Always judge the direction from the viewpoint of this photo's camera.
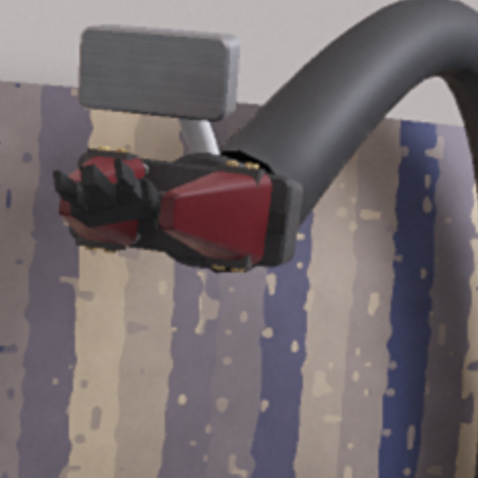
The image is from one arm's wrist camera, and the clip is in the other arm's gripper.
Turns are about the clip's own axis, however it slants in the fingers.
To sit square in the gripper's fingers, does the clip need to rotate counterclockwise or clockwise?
Clockwise
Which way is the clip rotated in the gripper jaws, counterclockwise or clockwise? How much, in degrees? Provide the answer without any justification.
18 deg counterclockwise
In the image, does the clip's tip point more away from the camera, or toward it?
Toward
